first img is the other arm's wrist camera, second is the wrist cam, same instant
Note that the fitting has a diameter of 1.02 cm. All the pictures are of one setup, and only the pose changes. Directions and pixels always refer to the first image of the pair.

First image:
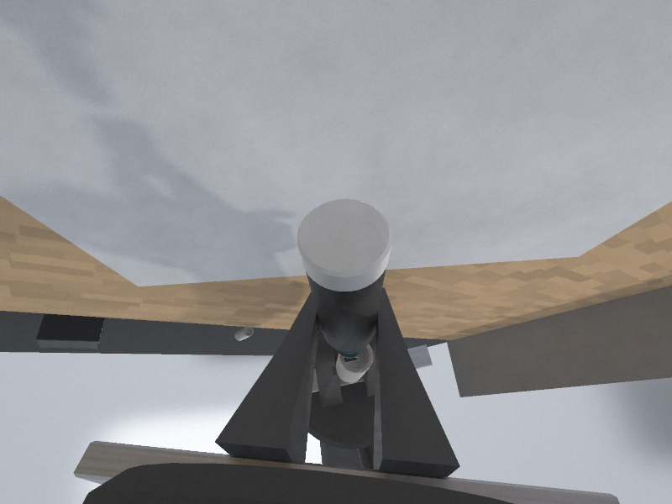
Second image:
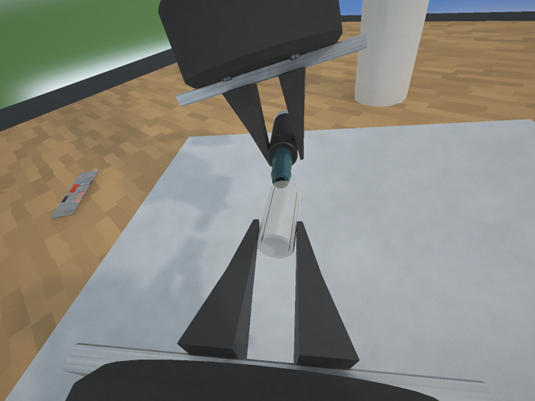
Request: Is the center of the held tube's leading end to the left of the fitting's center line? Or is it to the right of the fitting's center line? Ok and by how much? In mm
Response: right, 2.7 mm
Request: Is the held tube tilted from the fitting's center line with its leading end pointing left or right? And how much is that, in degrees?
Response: right, 6°
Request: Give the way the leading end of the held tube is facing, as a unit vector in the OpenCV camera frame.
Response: [0.05, -0.49, -0.87]

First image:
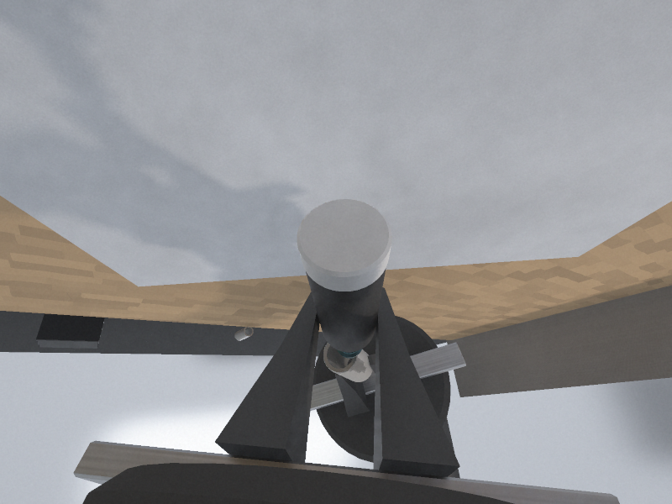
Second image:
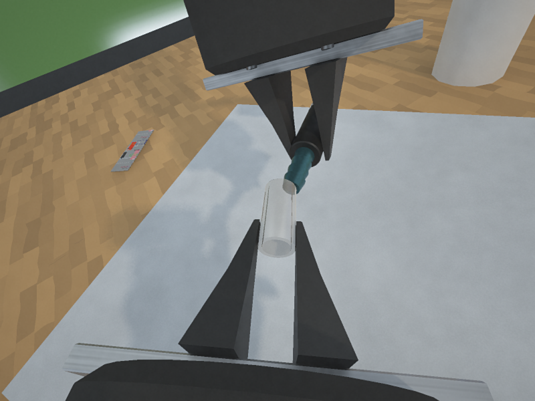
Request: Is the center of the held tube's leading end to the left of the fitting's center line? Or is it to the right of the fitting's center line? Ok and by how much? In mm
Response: left, 3.7 mm
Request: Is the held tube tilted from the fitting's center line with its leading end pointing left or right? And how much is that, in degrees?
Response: left, 14°
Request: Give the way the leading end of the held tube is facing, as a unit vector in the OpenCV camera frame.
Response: [-0.30, -0.46, -0.84]

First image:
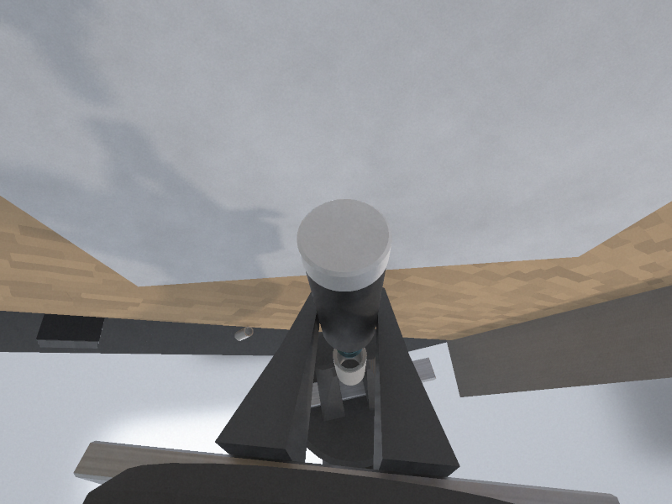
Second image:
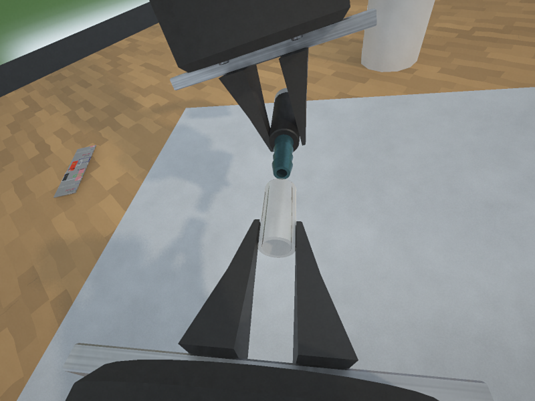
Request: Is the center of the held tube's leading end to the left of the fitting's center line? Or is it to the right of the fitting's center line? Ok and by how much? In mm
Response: 0.0 mm
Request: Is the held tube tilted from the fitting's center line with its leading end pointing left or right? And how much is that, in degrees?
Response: 0°
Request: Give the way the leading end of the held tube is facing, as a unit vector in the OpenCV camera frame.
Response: [-0.05, -0.53, -0.85]
